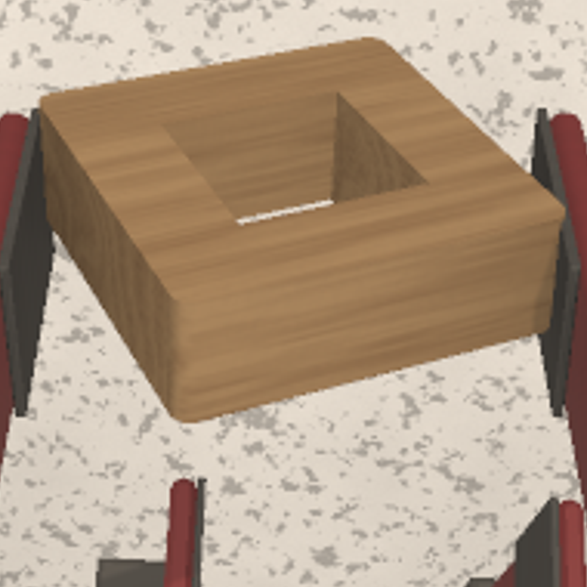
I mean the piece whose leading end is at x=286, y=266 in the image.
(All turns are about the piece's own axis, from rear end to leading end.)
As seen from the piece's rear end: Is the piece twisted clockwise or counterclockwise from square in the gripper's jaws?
counterclockwise
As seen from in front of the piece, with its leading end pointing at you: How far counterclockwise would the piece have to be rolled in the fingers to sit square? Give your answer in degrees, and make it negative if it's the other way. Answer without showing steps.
25
